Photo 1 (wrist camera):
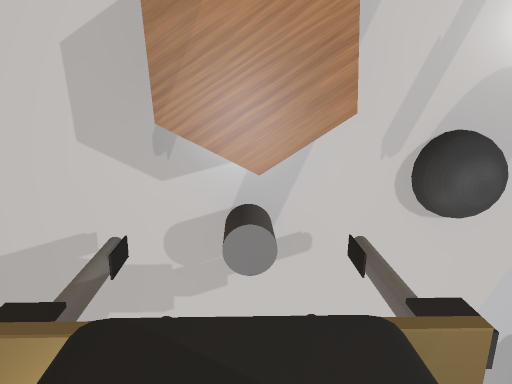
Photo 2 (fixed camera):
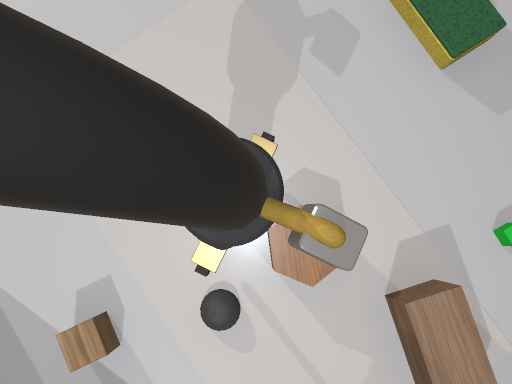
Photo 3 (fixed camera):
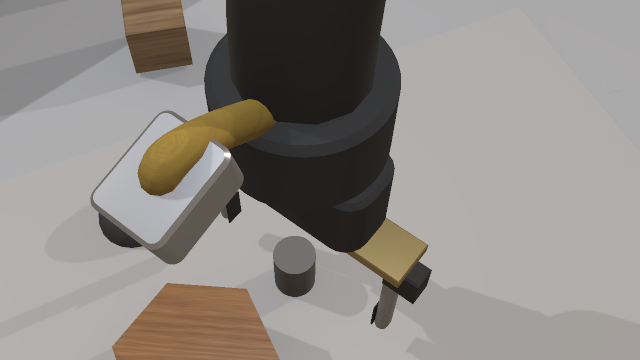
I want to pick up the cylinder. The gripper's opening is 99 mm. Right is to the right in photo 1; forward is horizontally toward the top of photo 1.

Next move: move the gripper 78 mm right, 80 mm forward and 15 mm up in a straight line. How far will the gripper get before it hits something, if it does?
About 58 mm
